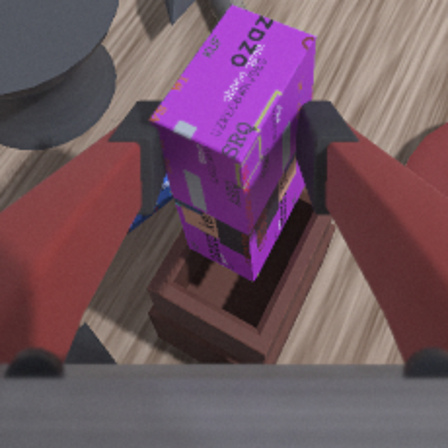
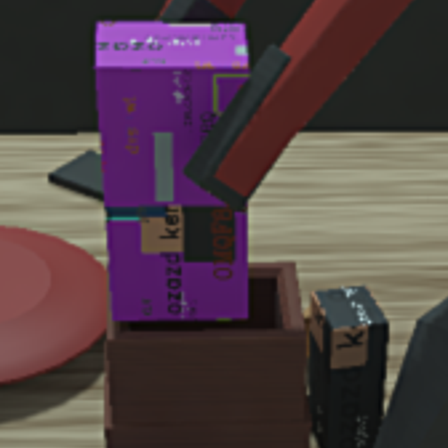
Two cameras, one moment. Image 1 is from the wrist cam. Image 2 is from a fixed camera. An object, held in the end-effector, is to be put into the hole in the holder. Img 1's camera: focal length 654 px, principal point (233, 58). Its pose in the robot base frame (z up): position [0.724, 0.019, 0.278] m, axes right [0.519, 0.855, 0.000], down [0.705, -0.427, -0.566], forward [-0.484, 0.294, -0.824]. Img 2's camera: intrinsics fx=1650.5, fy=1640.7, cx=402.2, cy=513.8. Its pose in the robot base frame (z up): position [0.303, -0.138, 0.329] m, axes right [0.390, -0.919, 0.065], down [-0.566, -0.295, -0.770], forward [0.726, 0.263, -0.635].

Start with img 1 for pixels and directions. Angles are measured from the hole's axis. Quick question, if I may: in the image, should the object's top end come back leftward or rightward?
It should come back 4° rightward.
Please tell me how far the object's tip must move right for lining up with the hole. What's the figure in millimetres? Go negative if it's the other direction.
-0.3
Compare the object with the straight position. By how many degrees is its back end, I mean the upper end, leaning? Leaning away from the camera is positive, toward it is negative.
+2°
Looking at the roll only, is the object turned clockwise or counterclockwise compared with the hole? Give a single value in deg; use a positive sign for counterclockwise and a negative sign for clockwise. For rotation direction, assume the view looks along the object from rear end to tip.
-1
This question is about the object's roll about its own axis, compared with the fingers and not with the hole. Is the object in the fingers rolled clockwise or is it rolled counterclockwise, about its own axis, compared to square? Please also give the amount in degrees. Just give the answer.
Clockwise, 29°
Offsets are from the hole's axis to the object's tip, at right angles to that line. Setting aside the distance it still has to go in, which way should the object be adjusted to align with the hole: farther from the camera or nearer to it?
Nearer
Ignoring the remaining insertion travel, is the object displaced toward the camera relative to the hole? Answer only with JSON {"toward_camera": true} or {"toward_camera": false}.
{"toward_camera": false}
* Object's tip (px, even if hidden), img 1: (249, 214)
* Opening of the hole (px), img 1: (247, 240)
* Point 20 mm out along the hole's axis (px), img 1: (248, 218)
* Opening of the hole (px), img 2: (204, 298)
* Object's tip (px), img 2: (179, 296)
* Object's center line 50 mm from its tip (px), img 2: (174, 144)
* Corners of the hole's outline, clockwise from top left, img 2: (127, 273), (277, 271), (284, 325), (127, 328)
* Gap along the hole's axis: 2.9 mm
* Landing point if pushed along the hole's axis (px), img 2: (179, 304)
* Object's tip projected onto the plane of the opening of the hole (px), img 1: (249, 217)
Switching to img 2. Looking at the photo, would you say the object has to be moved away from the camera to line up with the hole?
Yes
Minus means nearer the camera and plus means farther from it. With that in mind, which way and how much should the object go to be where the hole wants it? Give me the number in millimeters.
+3.1 mm
